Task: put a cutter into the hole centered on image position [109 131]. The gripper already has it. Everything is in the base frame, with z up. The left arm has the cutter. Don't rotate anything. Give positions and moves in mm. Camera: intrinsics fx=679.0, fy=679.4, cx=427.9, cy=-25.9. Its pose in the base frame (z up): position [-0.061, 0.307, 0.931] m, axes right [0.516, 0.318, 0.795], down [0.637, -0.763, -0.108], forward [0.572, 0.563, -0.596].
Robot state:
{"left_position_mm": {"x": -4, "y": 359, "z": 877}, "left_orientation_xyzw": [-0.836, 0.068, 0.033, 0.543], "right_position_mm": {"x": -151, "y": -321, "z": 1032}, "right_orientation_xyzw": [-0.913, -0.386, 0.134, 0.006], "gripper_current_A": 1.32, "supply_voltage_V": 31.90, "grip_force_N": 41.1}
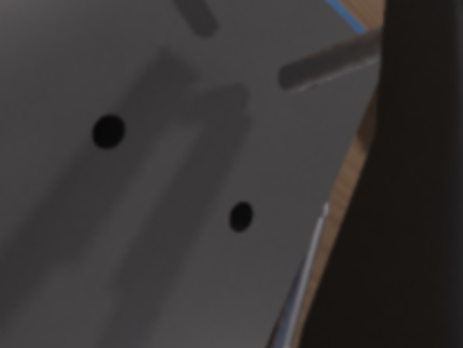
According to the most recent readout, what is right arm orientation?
[-0.913, -0.386, 0.134, 0.006]
